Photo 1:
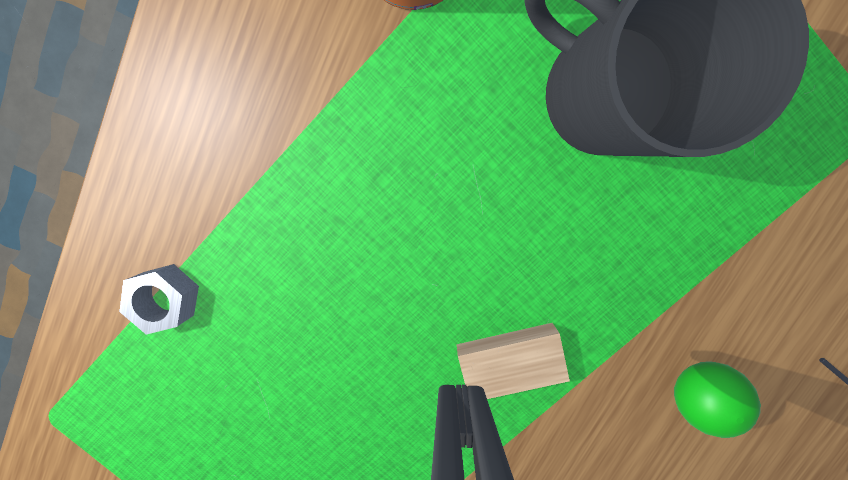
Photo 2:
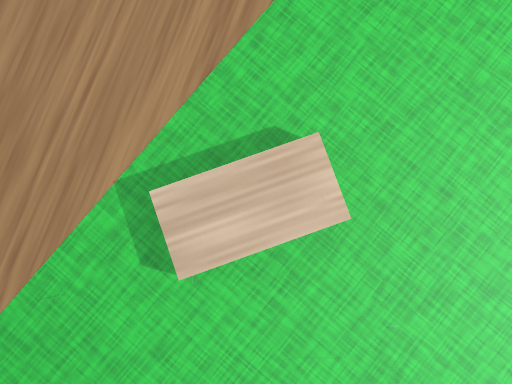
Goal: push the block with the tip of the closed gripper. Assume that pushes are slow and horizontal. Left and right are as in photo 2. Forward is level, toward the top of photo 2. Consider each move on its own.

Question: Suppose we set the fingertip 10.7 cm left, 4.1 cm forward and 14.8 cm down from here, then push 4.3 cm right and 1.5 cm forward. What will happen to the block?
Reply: It slides along with almost no turn.

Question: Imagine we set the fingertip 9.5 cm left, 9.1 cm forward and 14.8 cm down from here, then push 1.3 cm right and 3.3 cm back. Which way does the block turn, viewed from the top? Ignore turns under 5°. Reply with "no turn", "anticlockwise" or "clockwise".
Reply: anticlockwise

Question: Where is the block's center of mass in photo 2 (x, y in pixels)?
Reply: [250, 206]

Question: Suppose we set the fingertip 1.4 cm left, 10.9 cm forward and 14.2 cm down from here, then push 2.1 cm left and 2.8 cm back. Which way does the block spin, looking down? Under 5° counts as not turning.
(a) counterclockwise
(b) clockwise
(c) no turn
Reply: b

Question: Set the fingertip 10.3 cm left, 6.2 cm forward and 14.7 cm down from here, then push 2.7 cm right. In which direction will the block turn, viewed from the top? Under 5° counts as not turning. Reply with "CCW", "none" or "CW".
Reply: none

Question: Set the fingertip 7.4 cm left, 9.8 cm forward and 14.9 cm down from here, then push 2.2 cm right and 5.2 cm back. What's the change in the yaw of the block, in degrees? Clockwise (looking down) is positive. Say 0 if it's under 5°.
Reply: -31

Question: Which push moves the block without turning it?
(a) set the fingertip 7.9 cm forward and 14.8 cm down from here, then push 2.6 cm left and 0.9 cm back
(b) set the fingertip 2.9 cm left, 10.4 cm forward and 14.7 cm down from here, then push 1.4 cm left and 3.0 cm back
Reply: (a)

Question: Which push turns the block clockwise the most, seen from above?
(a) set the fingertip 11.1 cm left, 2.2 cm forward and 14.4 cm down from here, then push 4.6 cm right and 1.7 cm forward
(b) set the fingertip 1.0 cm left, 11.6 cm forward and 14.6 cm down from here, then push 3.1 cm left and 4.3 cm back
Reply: (b)
